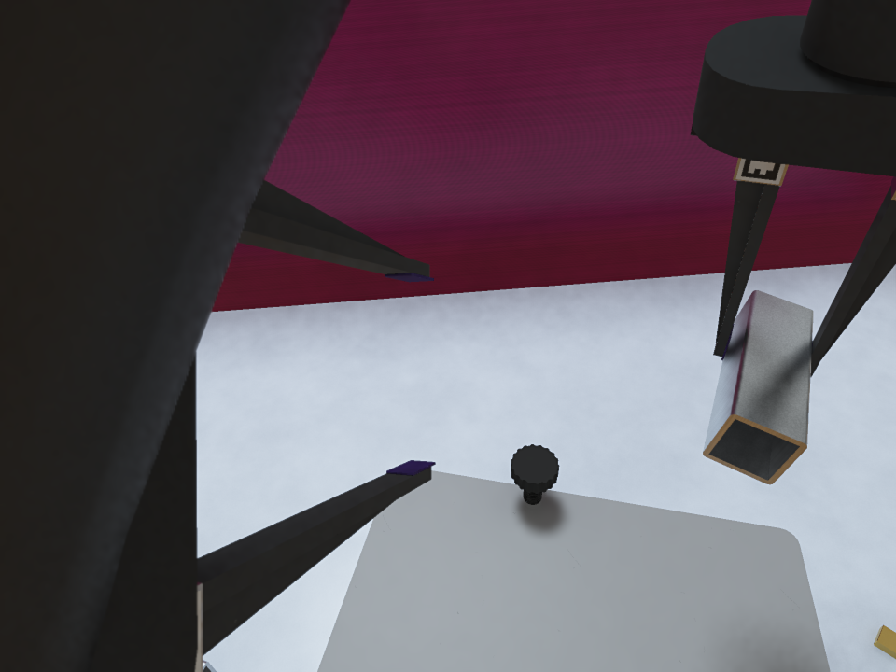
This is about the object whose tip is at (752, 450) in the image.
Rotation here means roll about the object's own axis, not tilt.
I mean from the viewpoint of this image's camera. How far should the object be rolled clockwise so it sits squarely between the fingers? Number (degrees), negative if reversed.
-11
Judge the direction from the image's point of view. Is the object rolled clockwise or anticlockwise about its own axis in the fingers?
clockwise
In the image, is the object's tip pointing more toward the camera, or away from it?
toward
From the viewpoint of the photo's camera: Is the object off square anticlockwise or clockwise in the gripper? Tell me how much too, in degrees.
11 degrees clockwise
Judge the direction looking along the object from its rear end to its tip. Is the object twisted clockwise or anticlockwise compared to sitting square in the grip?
anticlockwise
